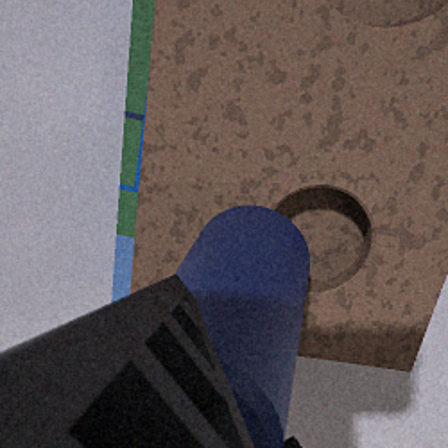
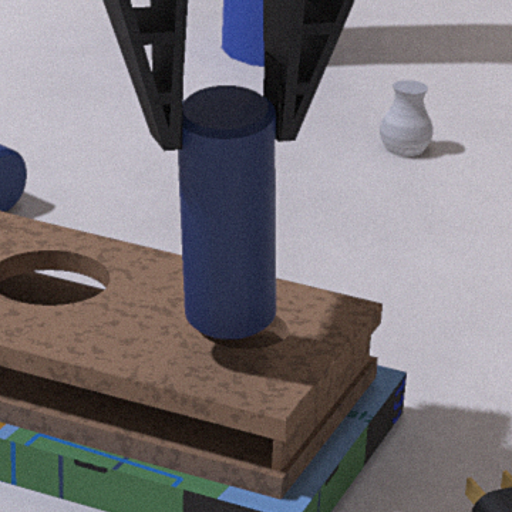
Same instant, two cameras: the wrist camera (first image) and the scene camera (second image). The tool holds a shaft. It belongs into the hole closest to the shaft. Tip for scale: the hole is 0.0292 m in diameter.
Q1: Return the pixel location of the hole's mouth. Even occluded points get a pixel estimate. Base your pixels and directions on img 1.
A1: [317, 243]
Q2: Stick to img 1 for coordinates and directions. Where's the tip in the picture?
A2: [252, 260]
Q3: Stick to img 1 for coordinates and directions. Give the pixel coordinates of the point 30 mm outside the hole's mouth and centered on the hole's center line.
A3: [333, 290]
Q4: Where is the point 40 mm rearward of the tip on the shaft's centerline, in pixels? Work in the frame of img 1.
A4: [225, 334]
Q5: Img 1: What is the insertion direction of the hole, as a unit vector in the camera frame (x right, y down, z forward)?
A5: [-0.01, -0.53, 0.85]
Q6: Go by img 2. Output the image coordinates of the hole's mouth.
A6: [243, 325]
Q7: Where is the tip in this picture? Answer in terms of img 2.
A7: [230, 315]
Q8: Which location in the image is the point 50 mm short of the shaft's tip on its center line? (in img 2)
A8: [227, 181]
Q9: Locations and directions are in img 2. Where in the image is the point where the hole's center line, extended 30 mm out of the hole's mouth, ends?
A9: [247, 243]
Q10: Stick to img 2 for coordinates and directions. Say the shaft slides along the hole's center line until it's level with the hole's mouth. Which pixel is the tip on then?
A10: [229, 350]
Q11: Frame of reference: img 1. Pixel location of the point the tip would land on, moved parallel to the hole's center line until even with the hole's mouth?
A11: [250, 242]
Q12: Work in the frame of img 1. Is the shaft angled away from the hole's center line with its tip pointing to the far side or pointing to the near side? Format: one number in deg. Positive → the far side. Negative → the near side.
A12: 3
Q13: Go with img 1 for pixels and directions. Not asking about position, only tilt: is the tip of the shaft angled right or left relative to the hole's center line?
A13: right
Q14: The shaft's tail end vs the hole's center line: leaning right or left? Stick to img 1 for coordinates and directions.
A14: left
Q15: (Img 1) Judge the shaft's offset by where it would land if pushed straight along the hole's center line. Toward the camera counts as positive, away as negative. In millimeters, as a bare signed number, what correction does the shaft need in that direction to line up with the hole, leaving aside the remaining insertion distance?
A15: -4.5
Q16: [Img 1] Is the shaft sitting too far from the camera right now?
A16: No
